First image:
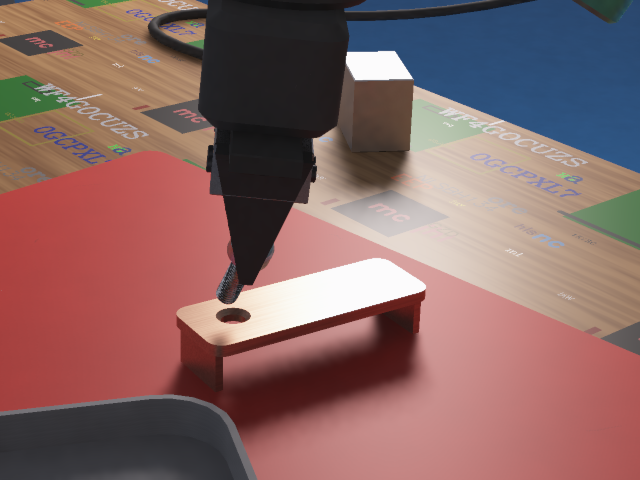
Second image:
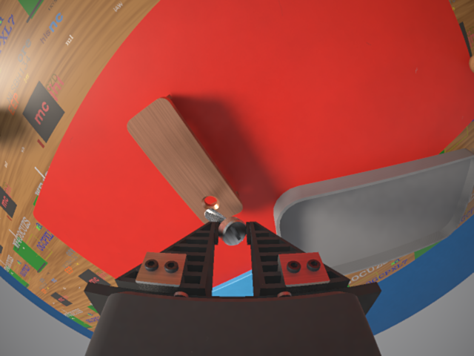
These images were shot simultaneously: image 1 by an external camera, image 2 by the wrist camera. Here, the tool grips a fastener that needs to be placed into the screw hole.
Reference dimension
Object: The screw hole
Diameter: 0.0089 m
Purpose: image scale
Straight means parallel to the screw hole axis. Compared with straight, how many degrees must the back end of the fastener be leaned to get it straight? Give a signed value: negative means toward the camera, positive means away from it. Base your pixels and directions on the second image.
+23°
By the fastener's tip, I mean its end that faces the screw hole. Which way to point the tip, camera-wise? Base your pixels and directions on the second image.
Toward the camera.
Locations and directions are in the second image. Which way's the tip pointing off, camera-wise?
Away from the camera.
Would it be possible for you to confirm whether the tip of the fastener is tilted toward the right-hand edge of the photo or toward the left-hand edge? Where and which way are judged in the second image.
It is tilted toward the left-hand edge.
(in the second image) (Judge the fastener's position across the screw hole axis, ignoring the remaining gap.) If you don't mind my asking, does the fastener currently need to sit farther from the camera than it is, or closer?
closer
